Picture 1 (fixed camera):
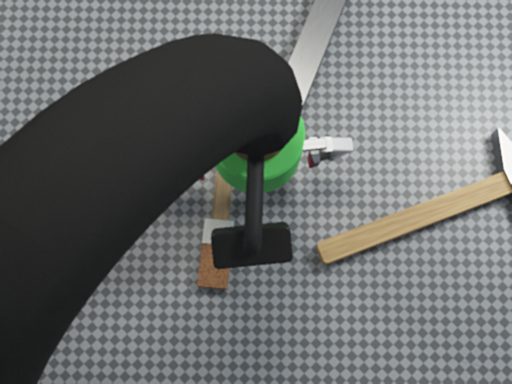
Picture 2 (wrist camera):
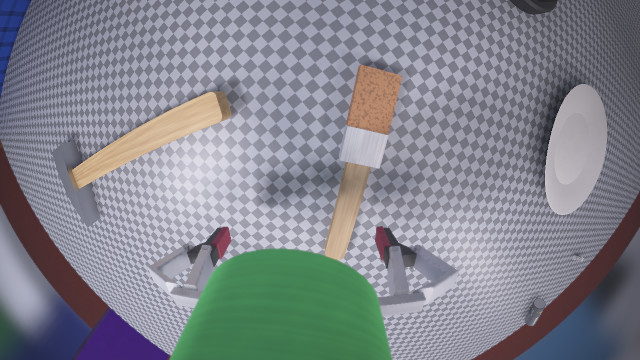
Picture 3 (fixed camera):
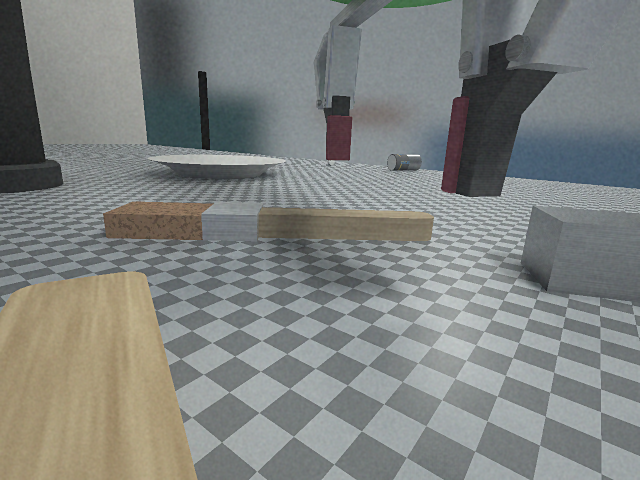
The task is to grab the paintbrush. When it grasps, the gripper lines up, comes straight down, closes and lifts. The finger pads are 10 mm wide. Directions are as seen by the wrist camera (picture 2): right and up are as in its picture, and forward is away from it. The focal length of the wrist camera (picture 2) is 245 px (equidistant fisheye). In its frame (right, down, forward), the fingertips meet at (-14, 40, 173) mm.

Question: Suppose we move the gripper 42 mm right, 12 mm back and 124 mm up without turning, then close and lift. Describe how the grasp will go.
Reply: It slips out as the fingers close.
